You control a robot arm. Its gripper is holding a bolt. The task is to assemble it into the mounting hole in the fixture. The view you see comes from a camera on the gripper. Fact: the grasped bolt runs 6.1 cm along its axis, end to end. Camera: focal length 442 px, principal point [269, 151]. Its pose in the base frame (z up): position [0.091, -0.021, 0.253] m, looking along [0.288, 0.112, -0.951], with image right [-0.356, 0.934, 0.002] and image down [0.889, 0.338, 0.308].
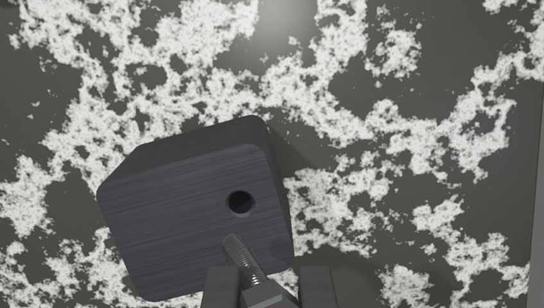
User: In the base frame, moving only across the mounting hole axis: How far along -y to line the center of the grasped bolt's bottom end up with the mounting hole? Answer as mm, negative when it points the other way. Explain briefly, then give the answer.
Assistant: Move right ≈ 0.1 mm, along [-0.21, 0.98, 0.00]
Move to the far side ≈ -4.6 mm, along [0.98, 0.21, 0.00]
y: 0.1 × 0.98 + -4.6 × 0.21 = -0.9 mm
Final answer: 0.9
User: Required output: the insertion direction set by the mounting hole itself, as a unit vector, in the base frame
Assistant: [0.00, 0.00, -1.00]
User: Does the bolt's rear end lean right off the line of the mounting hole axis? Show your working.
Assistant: Leading end at [234, 245]
30 mm back along its center line: [250, 278]
If it were straight, that would be at [227, 294]
The difference has a component of 20.3 px right
At about 3.17 px/mm, that's 20.3 / 3.17 = 6.4 mm
Its rear end leans asin(6.4 / 30) = 12° that way, so its leading end points left
Final answer: Yes
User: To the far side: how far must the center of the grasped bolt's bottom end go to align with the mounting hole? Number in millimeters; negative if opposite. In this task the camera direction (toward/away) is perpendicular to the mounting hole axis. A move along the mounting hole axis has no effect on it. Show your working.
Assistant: Leading end at [234, 245], mounting hole at [240, 203]
Gap along the axis ≈ 27.6 mm
Pushed straight in, it lands at [238, 213]
Its miss has a component of 9.5 px to the far side
Scale that way ≈ 2.08 px/mm
Offset = 9.5 / 2.08 = 4.6 mm
Final answer: -4.6
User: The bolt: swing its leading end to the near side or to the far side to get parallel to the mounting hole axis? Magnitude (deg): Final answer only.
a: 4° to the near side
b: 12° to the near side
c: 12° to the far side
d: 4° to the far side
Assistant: b
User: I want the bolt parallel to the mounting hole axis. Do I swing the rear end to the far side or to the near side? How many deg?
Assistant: 12° to the far side
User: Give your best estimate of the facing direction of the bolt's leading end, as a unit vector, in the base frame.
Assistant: [0.24, -0.17, -0.96]
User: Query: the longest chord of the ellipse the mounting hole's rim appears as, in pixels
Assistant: 24
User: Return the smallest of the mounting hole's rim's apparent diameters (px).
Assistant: 22
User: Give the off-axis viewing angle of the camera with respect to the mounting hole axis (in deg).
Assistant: 25
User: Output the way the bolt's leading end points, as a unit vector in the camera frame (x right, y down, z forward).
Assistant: [-0.24, -0.14, 0.96]
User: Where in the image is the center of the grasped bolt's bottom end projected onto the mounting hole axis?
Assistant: [235, 234]
